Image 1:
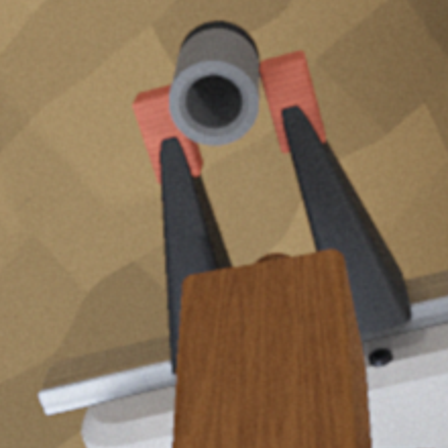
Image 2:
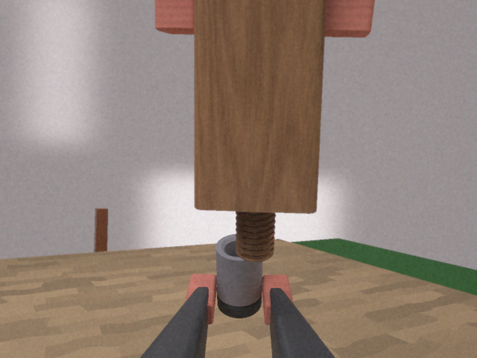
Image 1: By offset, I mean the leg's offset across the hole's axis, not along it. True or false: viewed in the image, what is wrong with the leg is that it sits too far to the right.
True
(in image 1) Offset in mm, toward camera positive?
-25.1 mm
